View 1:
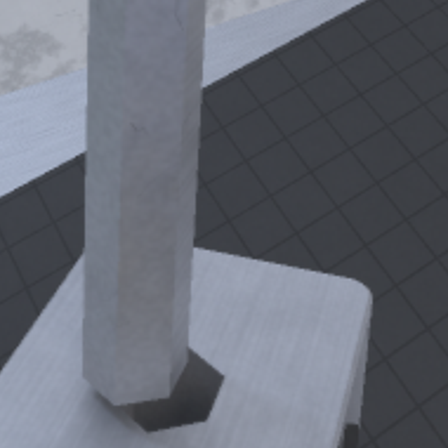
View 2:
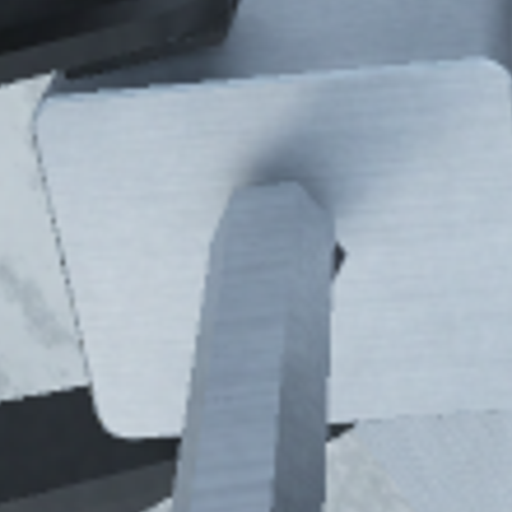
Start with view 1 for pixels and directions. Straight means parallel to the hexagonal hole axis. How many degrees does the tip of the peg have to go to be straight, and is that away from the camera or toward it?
5°, away from the camera

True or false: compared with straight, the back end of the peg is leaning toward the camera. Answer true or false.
false

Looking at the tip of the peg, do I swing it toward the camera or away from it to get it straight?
Away

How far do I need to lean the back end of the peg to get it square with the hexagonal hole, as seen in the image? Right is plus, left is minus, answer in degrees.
-2°

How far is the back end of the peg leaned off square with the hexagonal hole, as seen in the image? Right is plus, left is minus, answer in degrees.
2°

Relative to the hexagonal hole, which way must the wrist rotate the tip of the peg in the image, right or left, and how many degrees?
Right, 2 degrees

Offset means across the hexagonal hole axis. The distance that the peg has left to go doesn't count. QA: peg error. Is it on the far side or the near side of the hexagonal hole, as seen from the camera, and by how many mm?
Far side, 1.6 mm

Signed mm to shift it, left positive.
-3.9 mm

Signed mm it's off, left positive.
3.9 mm
